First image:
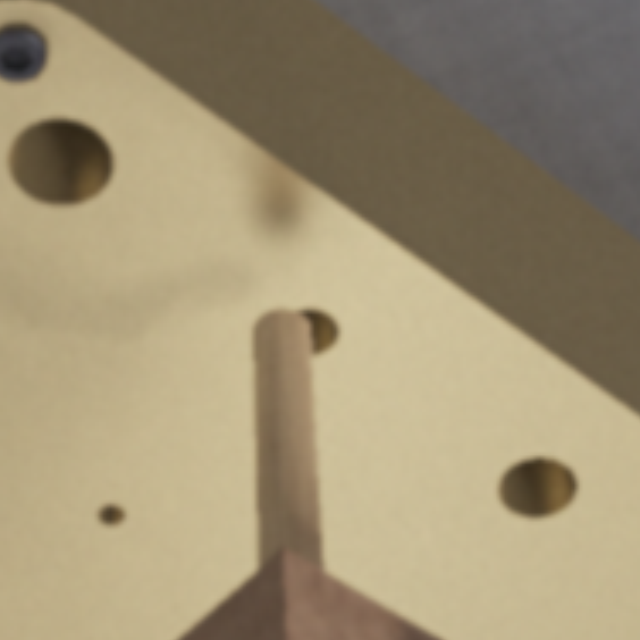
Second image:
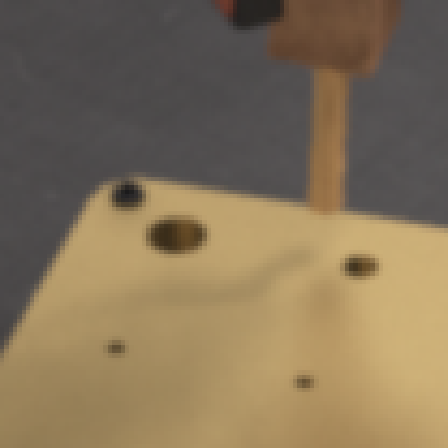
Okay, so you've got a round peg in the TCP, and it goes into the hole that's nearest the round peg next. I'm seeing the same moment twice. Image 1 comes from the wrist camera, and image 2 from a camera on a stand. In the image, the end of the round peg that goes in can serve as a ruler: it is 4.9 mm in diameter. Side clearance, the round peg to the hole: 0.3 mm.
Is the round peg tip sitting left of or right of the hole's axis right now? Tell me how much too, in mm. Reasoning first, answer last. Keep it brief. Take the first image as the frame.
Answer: Tip at [280, 325], hole at [309, 332]
Gap along the axis ≈ 6.8 mm
Pushed straight in, it lands at [281, 270]
Its miss has a component of 28.1 px left
Scale that way ≈ 11.19 px/mm
Offset = 28.1 / 11.19 = 2.5 mm
=> 2.5 mm left
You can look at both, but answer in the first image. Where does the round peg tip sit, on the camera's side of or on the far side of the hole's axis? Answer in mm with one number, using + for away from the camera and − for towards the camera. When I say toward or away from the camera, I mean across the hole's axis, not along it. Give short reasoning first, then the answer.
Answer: The first image: tip at [280, 325], hole at [309, 332]
The second image: tip at [324, 208], hole at [360, 266]
Let g be the gap along the axis, d the offset away from the first image's camera, and s the offset to the right in the first image
s ≈ -2.5 mm
In the first image it looks -0.6 mm out along the axis: 0.67 g + 0.74 d + 0.01 s = -0.6
In the second image it looks 8.6 mm out along the axis: 0.8 g - 0.54 d + 0.25 s = 8.6
Solving: g = 6.8 mm, d = -7.0 mm
=> -7.0
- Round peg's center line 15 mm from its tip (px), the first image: [286, 470]
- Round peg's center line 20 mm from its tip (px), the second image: [330, 98]
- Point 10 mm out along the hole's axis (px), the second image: [360, 211]
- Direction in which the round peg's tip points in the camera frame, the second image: [-0.02, 0.75, 0.66]
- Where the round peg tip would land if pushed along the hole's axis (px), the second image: [325, 245]
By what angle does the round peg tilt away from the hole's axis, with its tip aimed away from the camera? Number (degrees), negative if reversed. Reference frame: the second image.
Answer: 2
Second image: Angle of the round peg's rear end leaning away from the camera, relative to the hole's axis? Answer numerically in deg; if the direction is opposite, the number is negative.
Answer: -2
